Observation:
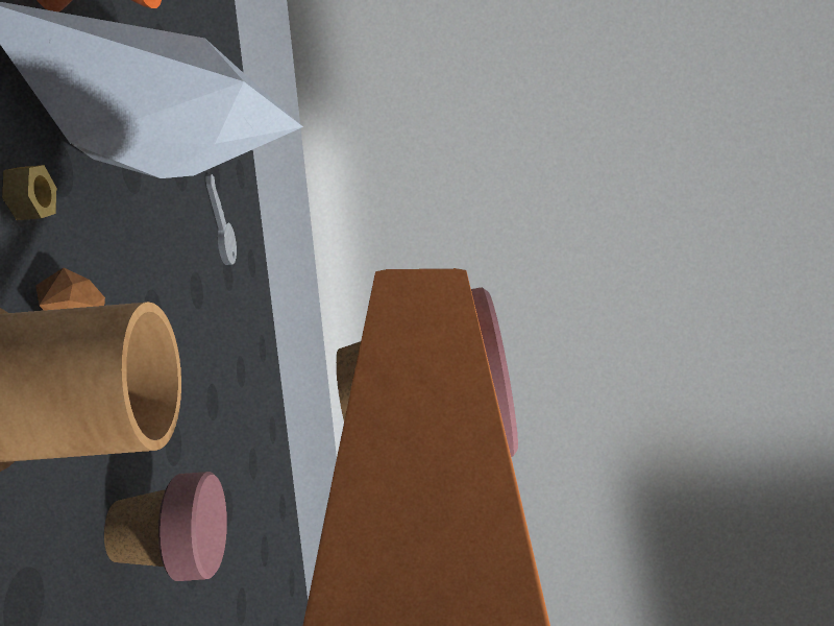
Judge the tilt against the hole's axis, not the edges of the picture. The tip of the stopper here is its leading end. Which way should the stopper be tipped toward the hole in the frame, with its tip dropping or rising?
rising
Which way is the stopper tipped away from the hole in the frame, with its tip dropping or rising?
dropping
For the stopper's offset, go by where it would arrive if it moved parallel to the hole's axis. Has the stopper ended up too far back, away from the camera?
Yes
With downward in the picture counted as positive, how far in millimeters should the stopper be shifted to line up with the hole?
-6.8 mm
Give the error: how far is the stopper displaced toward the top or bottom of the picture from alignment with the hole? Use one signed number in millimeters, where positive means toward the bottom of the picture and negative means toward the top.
+6.8 mm
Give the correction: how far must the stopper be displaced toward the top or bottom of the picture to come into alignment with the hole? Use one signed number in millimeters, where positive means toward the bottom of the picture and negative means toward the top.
-6.8 mm
